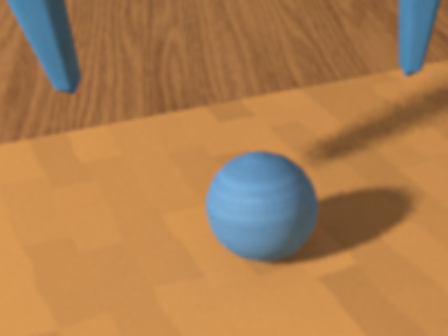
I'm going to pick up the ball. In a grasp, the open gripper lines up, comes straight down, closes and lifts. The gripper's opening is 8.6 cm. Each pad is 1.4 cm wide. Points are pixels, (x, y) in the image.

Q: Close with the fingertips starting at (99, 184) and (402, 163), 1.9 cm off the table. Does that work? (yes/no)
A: no
